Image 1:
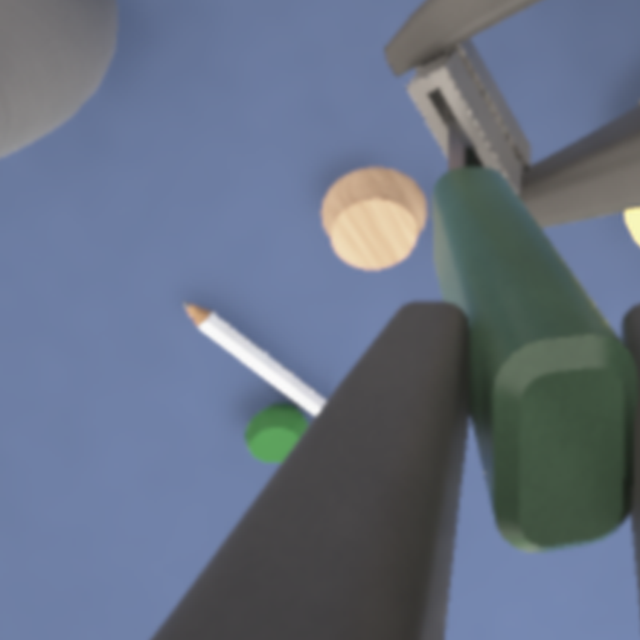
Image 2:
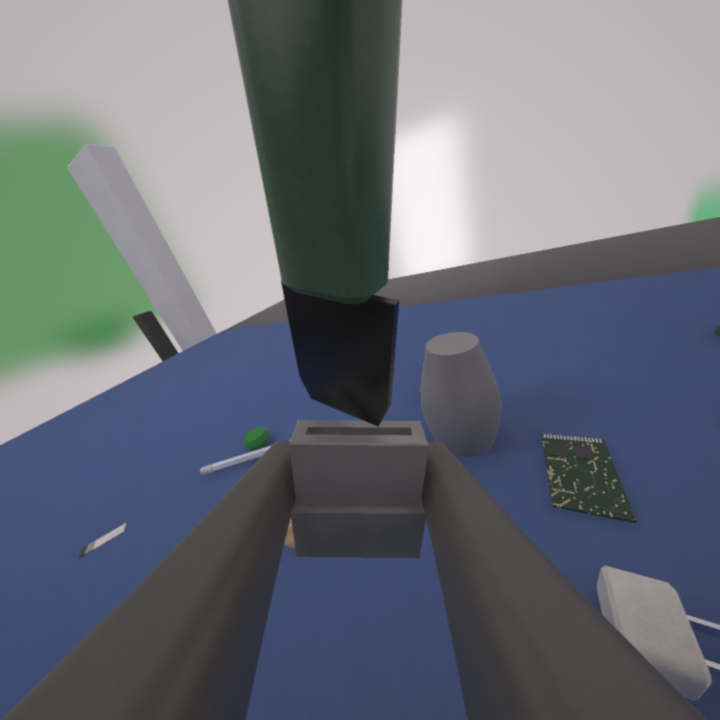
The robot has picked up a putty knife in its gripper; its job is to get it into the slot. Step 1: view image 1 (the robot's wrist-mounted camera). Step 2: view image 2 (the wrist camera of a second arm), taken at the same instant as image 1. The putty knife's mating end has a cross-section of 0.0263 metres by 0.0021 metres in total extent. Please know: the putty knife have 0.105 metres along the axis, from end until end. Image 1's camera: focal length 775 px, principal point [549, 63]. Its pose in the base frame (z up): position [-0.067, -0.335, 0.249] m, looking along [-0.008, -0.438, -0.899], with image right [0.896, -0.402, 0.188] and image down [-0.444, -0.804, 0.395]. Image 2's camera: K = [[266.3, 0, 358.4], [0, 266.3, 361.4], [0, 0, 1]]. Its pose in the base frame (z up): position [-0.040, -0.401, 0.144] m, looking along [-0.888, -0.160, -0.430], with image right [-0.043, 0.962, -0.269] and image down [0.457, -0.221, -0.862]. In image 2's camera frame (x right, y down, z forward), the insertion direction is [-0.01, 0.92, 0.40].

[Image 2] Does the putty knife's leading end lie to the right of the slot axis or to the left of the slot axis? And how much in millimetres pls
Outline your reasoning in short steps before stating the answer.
Leading end at [343, 410], slot at [359, 431]
Gap along the axis ≈ 2.6 mm
Pushed straight in, it lands at [343, 418]
Its miss has a component of 15.0 px left
Scale that way ≈ 3.72 px/mm
Offset = 15.0 / 3.72 = 4.0 mm
Answer: Left, 4.0 mm
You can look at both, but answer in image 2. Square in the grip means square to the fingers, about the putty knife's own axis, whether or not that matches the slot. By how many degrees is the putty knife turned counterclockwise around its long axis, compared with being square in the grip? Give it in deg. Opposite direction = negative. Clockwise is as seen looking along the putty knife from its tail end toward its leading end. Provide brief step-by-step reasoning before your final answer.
Across its leading end, its midline runs from [312, 397] to [379, 425]
Square in the fingers, that would run from [312, 397] to [379, 425]
So it's rolled about 0°
Answer: 0
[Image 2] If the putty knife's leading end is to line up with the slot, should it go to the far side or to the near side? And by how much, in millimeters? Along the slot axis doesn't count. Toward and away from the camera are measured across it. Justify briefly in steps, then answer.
Image 2: leading end at [343, 410], slot at [359, 431]
Image 1: leading end at [450, 174], slot at [463, 143]
Let g be the gap along the axis, d the offset away from image 2's camera, and s the offset to the right in image 2
s ≈ -4.0 mm
In image 2 it looks 5.3 mm out along the axis: 0.79 g + 0.62 d + 0.02 s = 5.3
In image 1 it looks -0.6 mm across the axis (right is positive): -0.66 d - 0.75 s = -0.6
Solving: g = 2.5 mm, d = 5.5 mm
Answer: Near side, 5.5 mm
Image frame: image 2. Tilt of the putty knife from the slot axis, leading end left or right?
Right
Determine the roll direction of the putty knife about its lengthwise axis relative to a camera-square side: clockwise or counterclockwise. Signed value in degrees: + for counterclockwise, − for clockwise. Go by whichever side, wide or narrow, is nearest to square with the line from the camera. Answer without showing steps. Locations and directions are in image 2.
-35
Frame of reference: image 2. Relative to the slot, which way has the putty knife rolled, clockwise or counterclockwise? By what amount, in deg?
Clockwise, 29 degrees
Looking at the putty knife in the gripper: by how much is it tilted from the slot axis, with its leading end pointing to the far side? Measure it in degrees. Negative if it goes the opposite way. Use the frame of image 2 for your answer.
+13
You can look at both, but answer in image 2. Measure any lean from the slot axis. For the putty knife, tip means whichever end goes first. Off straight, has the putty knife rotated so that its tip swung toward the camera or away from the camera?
Away from the camera
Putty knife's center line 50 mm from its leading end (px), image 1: [482, 249]
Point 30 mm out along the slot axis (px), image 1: [447, 191]
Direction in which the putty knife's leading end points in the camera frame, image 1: [-0.23, -0.10, 0.97]
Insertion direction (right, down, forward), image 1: [-0.01, -0.19, 0.98]
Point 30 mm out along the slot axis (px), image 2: [359, 317]
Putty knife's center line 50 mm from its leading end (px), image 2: [328, 197]
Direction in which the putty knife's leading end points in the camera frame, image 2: [0.02, 0.80, 0.60]
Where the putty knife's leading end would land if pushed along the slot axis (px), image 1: [451, 170]
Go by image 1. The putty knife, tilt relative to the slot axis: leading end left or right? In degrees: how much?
Left, 10 degrees
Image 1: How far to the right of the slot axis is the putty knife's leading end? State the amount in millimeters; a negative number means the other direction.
-0.5
